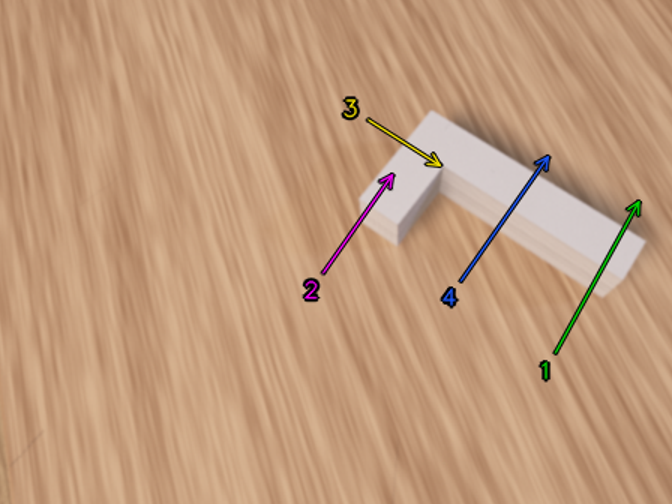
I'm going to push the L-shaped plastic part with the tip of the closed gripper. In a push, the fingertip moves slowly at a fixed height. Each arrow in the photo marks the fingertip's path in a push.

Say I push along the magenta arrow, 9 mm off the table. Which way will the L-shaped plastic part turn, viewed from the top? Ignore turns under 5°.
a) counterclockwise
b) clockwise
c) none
b
